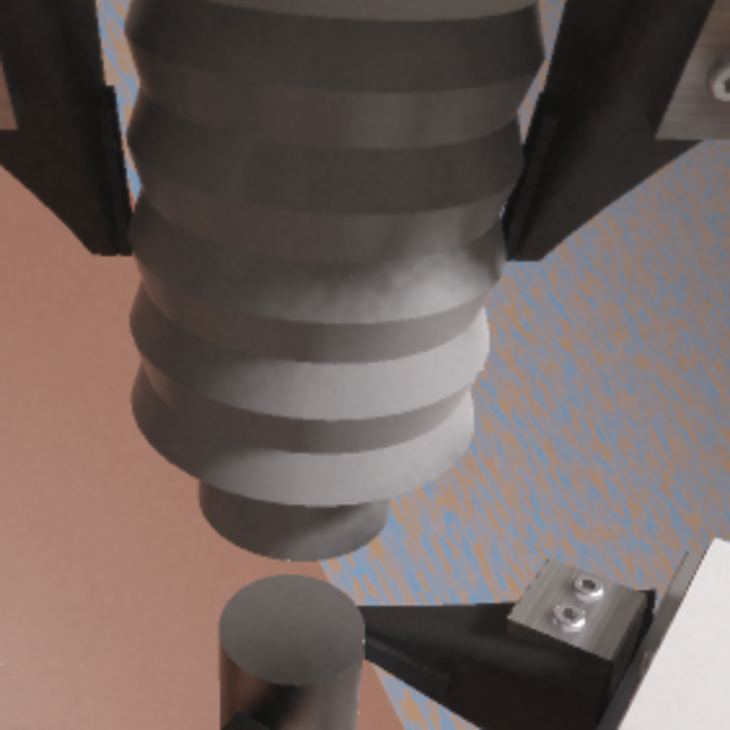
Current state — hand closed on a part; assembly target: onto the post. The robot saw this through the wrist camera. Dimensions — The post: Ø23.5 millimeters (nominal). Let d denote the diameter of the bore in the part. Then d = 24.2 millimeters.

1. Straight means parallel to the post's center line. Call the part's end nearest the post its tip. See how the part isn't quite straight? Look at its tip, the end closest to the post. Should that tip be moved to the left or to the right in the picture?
Right
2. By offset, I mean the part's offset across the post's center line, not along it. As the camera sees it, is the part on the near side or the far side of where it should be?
the far side
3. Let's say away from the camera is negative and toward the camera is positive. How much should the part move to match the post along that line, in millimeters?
+2 mm
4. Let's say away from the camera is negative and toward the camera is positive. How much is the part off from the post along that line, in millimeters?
-2 mm
